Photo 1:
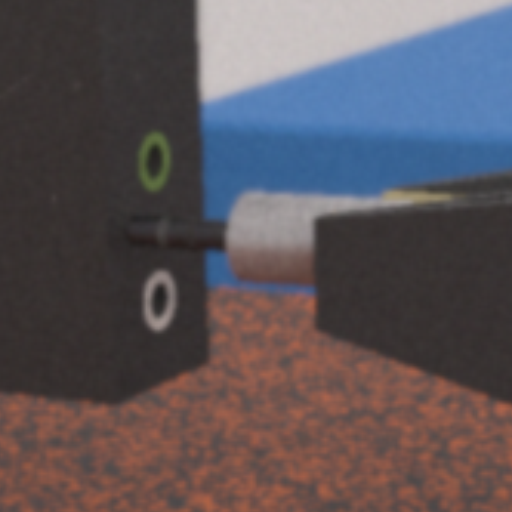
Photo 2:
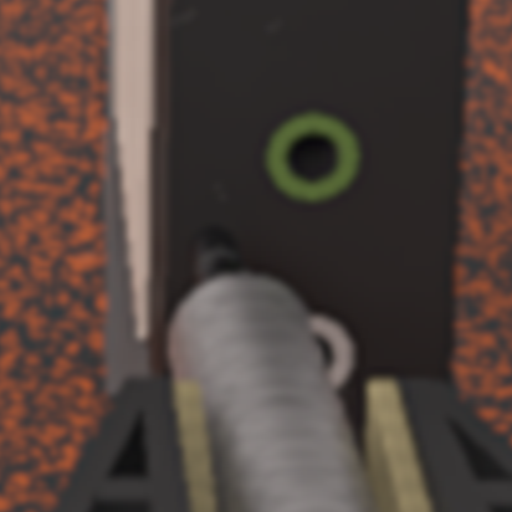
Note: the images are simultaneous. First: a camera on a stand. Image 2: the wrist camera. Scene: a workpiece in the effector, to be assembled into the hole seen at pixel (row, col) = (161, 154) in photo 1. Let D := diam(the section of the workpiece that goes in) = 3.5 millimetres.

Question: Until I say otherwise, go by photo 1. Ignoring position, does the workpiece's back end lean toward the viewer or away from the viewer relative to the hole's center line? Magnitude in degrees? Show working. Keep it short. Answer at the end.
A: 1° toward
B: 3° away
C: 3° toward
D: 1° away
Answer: Tip at (130, 230)
20 mm back along its center line: (297, 240)
If it were straight, that would be at (293, 242)
The difference has a component of 4.6 px away from the viewer
At about 4.43 px/mm, that's 4.6 / 4.43 = 1.0 mm
Its back end leans asin(1.0 / 20) = 3° that way, so its tip points toward the viewer
Answer: B

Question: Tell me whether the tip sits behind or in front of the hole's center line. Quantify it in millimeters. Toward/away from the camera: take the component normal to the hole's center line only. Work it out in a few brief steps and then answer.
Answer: Photo 1: tip at (130, 230), hole at (154, 161)
Photo 2: tip at (211, 245), hole at (312, 157)
Let g be the gap along the axis, d the offset away from photo 1's camera, and s the offset downward in photo 1
s ≈ 7.7 mm
In photo 1 it looks -2.1 mm out along the axis: 0.86 g + 0.5 d - 0.01 s = -2.1
In photo 2 it looks -8.8 mm across the axis (right is positive): 0.87 d - 0.49 s = -8.8
Solving: g = 1.0 mm, d = -5.8 mm
Answer: 5.8 mm in front

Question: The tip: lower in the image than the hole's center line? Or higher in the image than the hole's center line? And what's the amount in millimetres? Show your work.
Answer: Tip at (130, 230), hole at (154, 161)
Gap along the axis ≈ 1.0 mm
Pushed straight in, it lands at (122, 230)
Its miss has a component of 70.2 px toward the bottom of the picture
Scale that way ≈ 9.07 px/mm
Offset = 70.2 / 9.07 = 7.7 mm
Answer: 7.7 mm lower
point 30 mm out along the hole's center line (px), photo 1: (400, 176)
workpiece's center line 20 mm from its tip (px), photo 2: (254, 388)
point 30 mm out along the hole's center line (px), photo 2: (376, 370)
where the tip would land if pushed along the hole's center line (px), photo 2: (210, 238)

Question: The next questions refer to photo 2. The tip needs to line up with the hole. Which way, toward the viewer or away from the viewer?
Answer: toward

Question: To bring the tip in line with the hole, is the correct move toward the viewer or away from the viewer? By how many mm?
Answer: 4.4 mm toward
